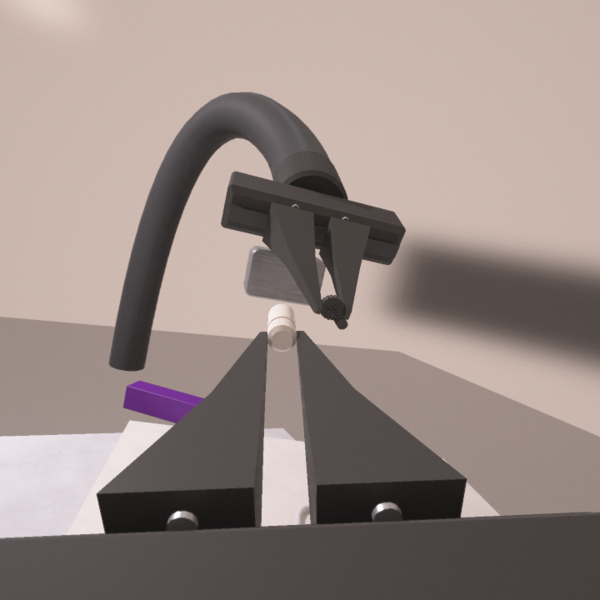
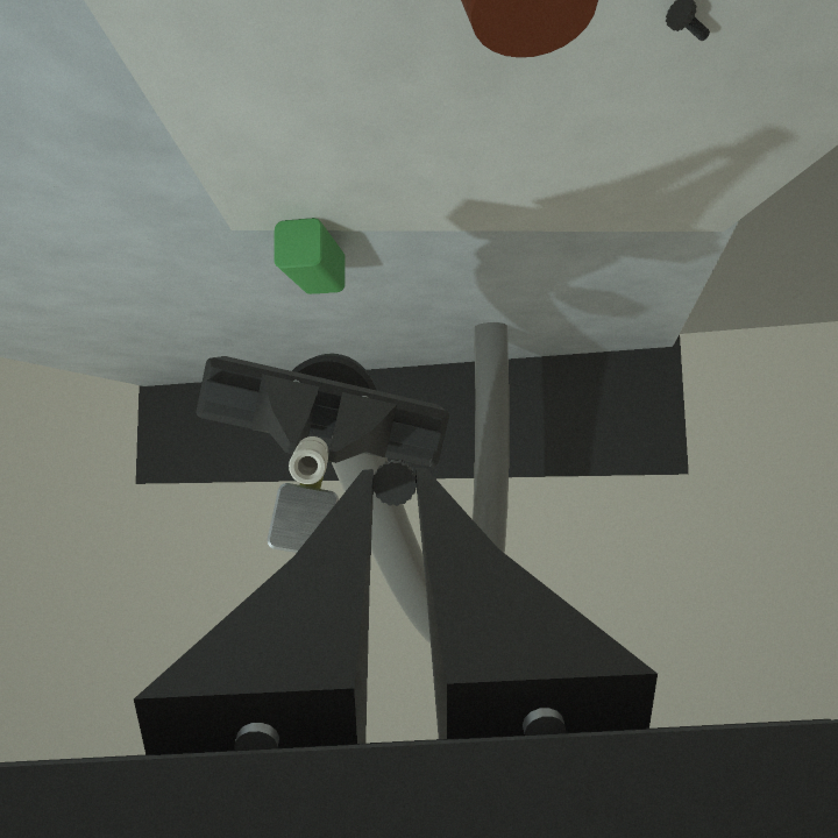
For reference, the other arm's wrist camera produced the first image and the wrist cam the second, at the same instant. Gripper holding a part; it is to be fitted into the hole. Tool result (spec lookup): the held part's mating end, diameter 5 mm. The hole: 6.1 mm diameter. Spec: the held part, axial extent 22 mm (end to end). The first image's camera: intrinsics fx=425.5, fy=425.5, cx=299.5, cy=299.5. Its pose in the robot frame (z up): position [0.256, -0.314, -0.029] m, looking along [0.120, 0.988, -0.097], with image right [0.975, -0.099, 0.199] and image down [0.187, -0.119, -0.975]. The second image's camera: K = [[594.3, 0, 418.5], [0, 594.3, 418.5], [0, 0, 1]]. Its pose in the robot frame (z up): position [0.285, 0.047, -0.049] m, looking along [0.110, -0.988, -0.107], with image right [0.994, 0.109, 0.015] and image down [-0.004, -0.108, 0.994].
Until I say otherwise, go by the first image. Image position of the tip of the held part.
x=342, y=324
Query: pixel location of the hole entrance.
x=281, y=315
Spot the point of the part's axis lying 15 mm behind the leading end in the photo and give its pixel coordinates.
x=334, y=311
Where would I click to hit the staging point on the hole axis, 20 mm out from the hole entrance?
x=281, y=299
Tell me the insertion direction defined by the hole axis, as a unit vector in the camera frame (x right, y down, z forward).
[0.05, 0.35, -0.94]
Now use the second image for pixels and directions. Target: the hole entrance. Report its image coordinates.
x=307, y=466
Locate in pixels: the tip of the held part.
x=398, y=467
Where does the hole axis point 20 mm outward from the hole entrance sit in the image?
x=301, y=482
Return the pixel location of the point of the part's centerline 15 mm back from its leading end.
x=395, y=478
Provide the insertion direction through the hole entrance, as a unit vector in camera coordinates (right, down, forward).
[-0.11, -0.13, 0.99]
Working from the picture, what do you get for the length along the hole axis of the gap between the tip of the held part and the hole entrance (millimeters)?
3.0 mm
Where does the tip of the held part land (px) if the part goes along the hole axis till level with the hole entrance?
x=398, y=464
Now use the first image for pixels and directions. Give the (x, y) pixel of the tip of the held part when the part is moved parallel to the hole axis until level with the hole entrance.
x=343, y=327
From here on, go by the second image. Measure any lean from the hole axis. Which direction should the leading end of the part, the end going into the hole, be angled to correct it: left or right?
left
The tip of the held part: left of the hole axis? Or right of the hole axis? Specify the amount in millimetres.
right, 27.5 mm
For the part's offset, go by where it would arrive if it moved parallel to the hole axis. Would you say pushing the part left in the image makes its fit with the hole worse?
No
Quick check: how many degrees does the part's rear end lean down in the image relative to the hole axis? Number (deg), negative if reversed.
0
